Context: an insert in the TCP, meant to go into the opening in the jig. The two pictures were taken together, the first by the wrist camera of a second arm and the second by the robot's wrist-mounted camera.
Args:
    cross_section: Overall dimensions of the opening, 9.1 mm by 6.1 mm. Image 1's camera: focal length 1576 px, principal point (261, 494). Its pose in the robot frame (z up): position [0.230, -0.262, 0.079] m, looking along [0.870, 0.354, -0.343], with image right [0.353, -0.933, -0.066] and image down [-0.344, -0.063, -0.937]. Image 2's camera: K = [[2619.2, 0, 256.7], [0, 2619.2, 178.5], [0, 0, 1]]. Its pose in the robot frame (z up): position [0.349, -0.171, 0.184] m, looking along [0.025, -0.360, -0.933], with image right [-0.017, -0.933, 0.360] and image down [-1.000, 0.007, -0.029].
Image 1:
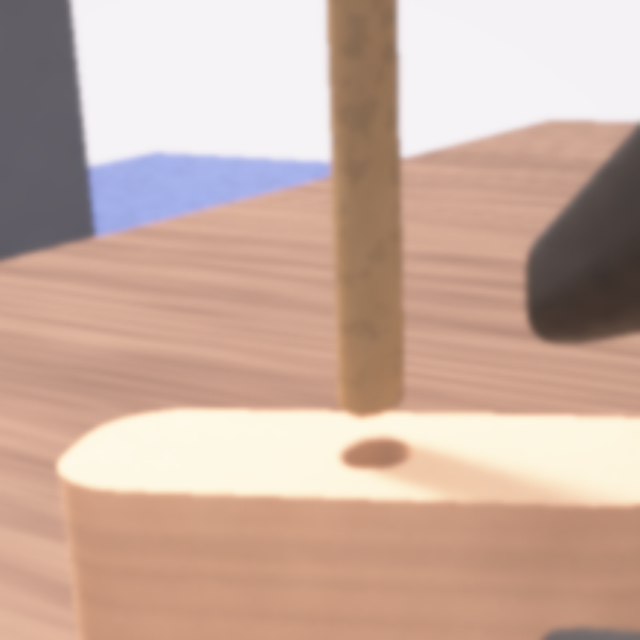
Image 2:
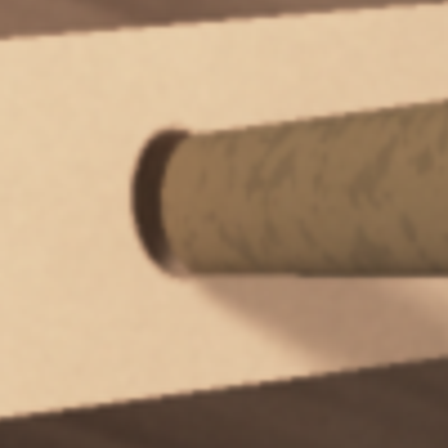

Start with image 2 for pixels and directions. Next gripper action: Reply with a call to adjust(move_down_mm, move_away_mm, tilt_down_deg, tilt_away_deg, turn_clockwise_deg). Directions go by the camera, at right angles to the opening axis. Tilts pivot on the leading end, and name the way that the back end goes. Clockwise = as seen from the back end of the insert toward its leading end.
adjust(-0.1, 0.3, 0, -1, -5)
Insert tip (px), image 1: (372, 405)
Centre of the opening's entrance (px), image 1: (377, 451)
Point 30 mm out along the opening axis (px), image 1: (361, 91)
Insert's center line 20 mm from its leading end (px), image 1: (366, 166)
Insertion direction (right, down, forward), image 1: [0.07, 0.94, 0.34]
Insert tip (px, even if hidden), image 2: (200, 204)
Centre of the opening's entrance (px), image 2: (181, 203)
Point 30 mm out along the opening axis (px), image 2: (383, 191)
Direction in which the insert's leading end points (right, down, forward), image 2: [-0.38, 0.03, 0.93]
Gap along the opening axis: 0.004 m
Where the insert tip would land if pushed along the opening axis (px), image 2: (177, 205)
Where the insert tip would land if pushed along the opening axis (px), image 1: (374, 451)
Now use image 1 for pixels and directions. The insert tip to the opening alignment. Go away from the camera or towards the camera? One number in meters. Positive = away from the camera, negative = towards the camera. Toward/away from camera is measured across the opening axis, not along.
0.000
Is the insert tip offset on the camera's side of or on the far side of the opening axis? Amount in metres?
0.000 m
